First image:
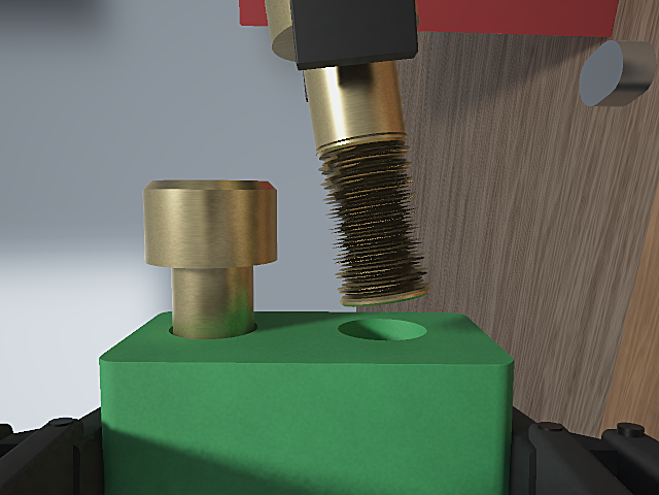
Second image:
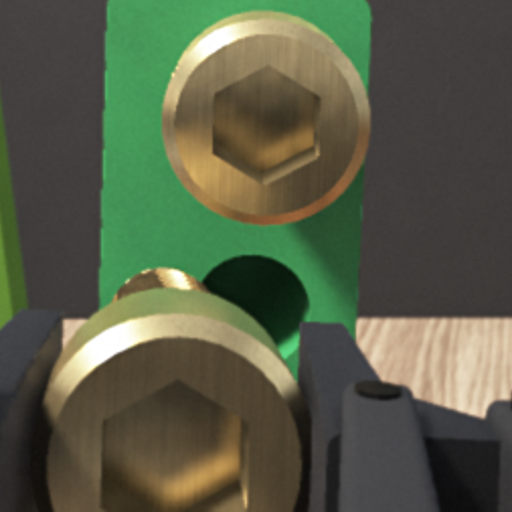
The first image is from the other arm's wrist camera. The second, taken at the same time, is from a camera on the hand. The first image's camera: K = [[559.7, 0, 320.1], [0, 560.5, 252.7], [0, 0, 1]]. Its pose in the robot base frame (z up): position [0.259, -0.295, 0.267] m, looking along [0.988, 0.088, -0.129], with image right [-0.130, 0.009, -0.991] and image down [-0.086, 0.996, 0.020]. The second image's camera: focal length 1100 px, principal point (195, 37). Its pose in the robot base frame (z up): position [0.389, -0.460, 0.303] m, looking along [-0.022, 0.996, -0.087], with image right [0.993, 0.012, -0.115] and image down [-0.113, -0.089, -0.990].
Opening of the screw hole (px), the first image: (381, 328)
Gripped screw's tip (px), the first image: (384, 298)
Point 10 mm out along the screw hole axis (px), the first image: (382, 287)
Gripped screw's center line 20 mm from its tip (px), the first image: (370, 205)
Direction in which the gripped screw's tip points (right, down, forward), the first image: [0.15, 0.99, 0.03]
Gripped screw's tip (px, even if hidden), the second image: (162, 323)
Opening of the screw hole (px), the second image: (251, 311)
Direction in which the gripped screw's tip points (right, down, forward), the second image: [-0.05, 0.06, 1.00]
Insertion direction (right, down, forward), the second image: [0.03, -0.10, 0.99]
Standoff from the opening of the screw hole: 10 mm
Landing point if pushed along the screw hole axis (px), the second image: (166, 302)
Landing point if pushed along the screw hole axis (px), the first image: (384, 346)

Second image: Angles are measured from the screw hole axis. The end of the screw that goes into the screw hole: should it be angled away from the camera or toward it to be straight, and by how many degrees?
Toward the camera, 9°

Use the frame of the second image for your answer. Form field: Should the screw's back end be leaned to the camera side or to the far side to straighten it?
The back end should be leaned 9° to the far side.

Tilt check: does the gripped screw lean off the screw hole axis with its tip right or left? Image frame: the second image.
Left

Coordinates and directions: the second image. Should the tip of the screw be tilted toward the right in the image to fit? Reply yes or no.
yes

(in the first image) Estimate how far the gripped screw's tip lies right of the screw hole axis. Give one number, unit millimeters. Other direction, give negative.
1

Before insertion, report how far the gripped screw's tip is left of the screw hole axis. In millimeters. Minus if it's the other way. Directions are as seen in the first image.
-1
